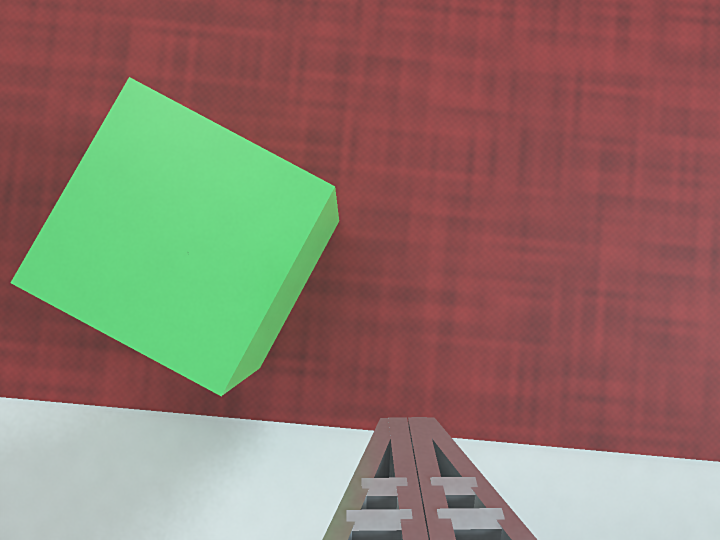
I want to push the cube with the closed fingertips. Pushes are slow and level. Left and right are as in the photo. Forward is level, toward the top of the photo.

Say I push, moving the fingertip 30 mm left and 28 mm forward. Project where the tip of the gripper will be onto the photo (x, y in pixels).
[239, 289]

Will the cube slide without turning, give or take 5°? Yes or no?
Yes

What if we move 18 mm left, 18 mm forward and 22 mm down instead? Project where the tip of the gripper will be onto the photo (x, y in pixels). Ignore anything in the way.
[312, 337]
